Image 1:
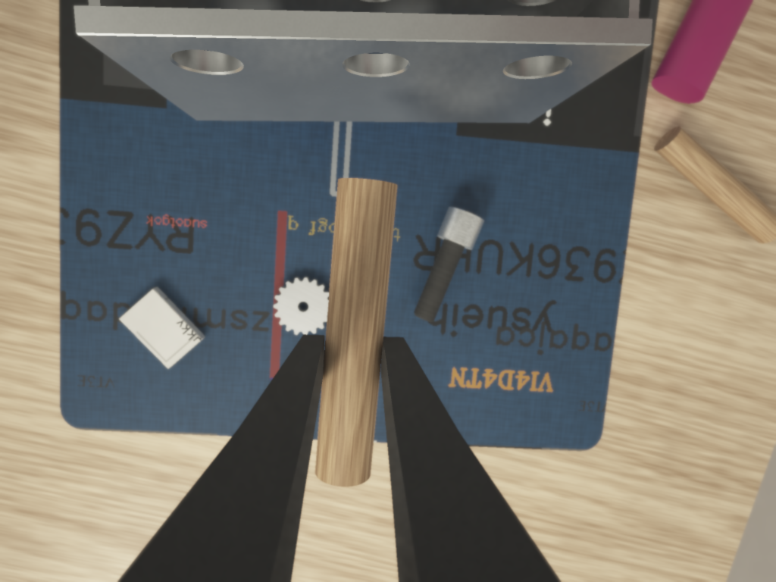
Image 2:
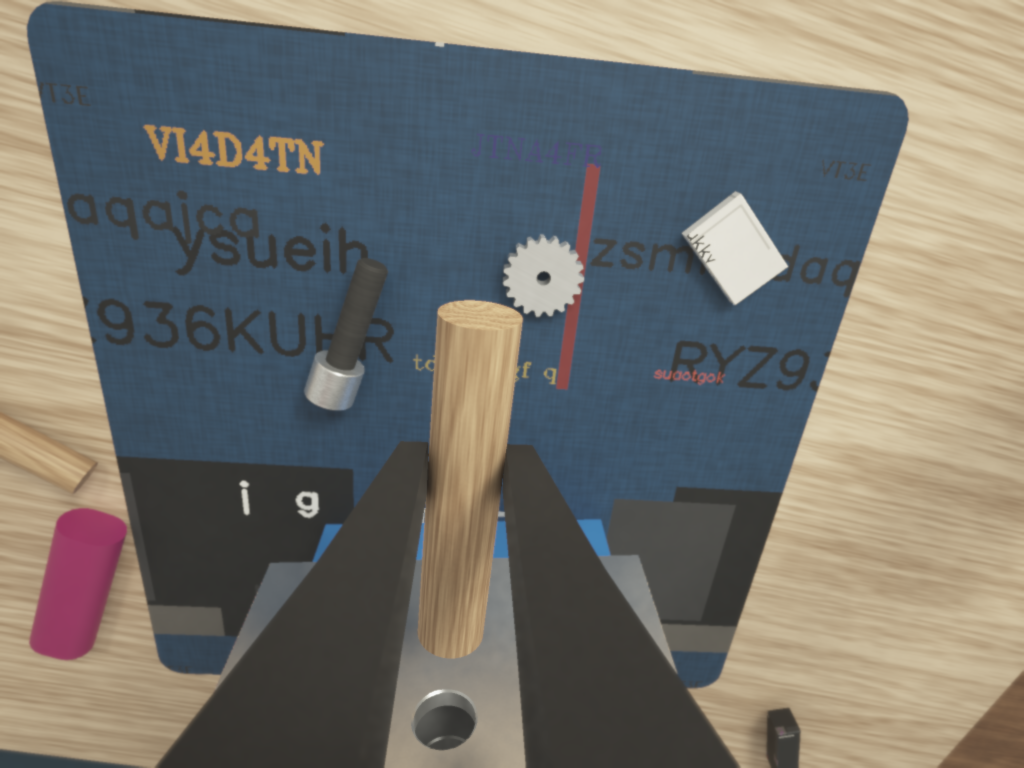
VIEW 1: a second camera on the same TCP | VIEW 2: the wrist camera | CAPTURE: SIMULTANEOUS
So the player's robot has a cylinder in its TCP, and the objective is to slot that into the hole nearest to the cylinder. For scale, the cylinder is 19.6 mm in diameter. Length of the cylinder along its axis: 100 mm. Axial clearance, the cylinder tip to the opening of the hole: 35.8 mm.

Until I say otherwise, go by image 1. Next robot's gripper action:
Tilt the cylinder's back end 6° right, pivoting on its tip. Move the cylinder 3.1 mm right and 2.1 mm to the near side. Then slide it straight in.
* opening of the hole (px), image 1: [376, 65]
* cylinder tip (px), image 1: [367, 182]
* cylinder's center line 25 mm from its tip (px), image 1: [361, 258]
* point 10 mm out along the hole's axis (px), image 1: [376, 98]
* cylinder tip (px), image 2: [450, 631]
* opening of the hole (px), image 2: [444, 718]
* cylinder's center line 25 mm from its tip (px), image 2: [456, 566]
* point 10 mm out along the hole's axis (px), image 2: [443, 697]
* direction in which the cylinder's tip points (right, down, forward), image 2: [-0.11, 0.90, 0.43]
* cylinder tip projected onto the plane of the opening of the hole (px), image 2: [454, 711]
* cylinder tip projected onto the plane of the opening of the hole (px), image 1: [366, 68]
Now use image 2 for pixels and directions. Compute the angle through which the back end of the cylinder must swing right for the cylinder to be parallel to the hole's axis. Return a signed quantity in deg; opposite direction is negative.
-6
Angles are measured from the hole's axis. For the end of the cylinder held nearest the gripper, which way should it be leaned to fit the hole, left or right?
left
